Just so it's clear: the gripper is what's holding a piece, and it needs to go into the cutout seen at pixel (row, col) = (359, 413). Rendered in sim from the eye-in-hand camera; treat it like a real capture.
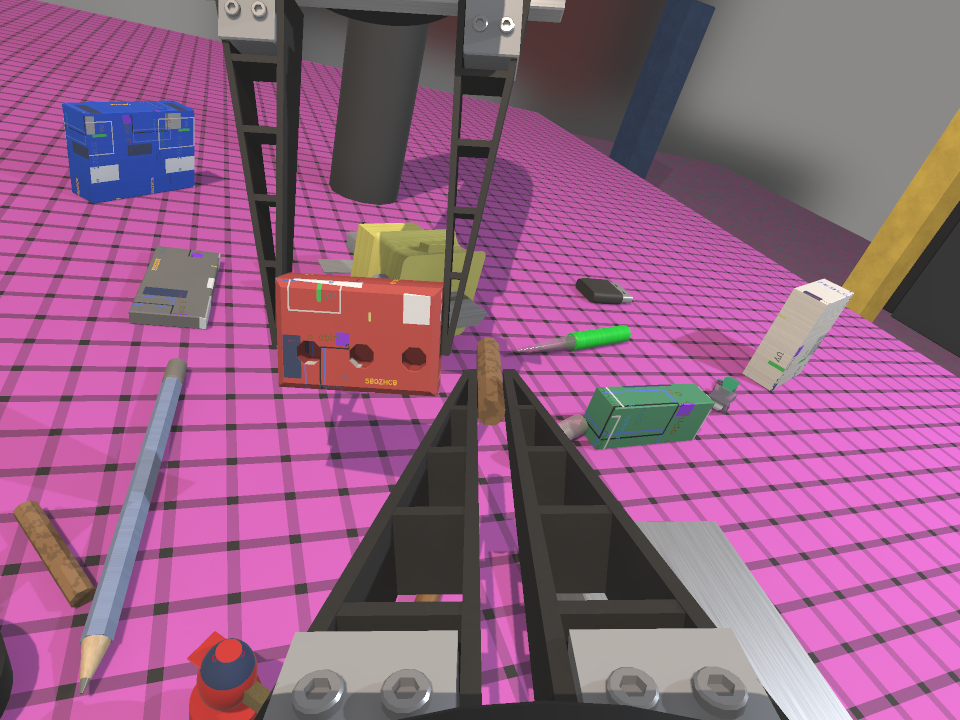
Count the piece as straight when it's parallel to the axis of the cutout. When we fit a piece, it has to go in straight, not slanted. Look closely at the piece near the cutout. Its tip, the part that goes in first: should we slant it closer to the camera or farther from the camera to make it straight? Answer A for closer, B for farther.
B
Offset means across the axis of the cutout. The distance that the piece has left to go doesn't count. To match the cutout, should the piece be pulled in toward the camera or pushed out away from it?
Pushed out
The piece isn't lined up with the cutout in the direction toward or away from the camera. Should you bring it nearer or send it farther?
Farther
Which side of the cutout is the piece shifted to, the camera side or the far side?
The camera side, 10 mm.
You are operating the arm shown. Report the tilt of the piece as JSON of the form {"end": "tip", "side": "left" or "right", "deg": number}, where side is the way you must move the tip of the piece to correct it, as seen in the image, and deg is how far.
{"end": "tip", "side": "right", "deg": 2.6}
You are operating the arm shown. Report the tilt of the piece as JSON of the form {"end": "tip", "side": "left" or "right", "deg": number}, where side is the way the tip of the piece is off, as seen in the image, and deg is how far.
{"end": "tip", "side": "left", "deg": 2.6}
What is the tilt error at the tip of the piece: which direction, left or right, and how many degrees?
Left, 2.6°
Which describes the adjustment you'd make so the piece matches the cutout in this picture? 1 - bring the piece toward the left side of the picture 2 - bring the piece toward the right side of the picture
1
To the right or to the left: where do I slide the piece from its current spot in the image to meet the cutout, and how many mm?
To the left, 22 mm
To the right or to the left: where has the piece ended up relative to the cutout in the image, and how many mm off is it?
To the right, 22 mm
